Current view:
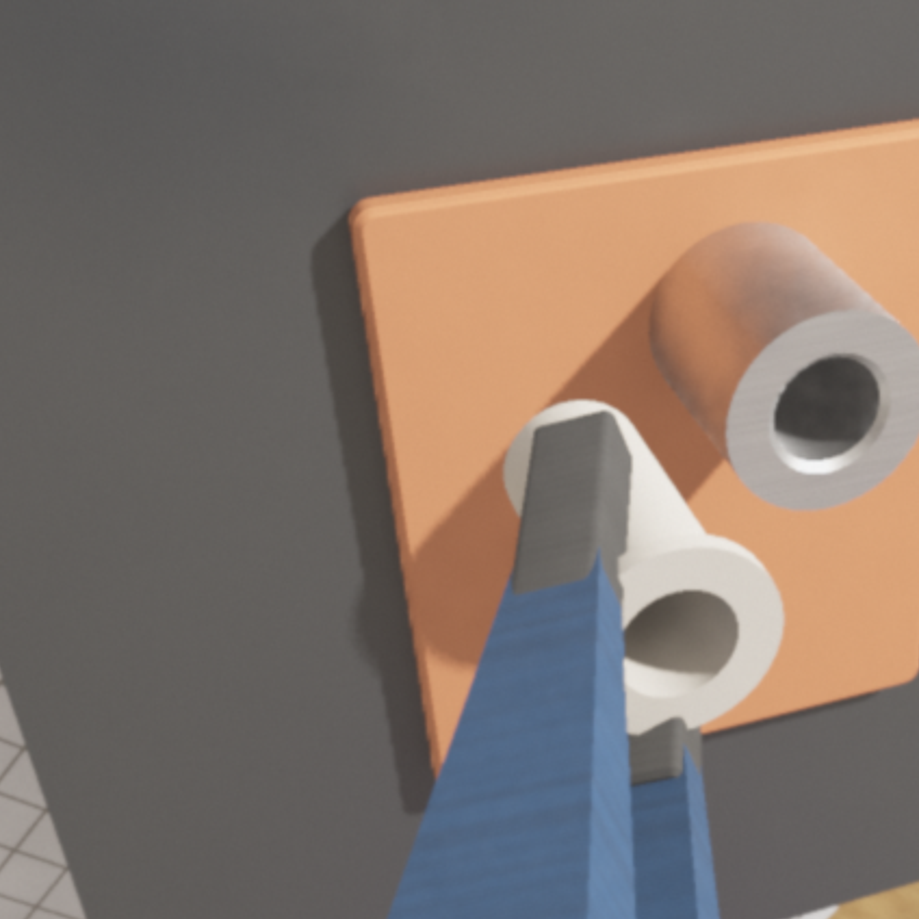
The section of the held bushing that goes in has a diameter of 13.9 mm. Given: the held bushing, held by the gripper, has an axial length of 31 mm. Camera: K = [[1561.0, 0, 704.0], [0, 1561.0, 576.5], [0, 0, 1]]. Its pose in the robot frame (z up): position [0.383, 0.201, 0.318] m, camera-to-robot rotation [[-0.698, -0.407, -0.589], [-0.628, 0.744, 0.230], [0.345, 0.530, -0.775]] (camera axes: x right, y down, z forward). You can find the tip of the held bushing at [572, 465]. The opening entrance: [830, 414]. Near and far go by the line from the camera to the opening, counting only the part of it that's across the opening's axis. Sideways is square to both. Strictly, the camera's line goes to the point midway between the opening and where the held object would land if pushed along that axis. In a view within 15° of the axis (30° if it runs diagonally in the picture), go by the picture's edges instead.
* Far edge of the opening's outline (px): [856, 451]
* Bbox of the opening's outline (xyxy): [776, 360, 883, 465]
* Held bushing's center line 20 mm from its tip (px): [636, 572]
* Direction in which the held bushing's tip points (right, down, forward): [-0.34, -0.53, 0.77]
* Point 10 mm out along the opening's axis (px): [865, 452]
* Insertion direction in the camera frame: [-0.34, -0.53, 0.77]
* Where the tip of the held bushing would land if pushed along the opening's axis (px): [514, 365]
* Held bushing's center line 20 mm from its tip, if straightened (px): [636, 572]
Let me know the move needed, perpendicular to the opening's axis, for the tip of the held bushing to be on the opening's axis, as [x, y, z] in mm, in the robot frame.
[-37.5, -16.0, 0.0]
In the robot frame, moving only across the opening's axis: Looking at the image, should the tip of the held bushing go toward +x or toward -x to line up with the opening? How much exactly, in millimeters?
37.5 mm -x
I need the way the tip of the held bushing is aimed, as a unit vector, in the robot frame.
[0.00, 0.00, -1.00]
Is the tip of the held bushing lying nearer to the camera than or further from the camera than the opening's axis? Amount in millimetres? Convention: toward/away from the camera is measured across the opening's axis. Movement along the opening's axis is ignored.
31.6 mm nearer
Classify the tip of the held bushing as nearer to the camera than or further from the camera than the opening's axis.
Nearer
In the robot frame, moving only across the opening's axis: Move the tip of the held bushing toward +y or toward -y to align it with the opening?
-y
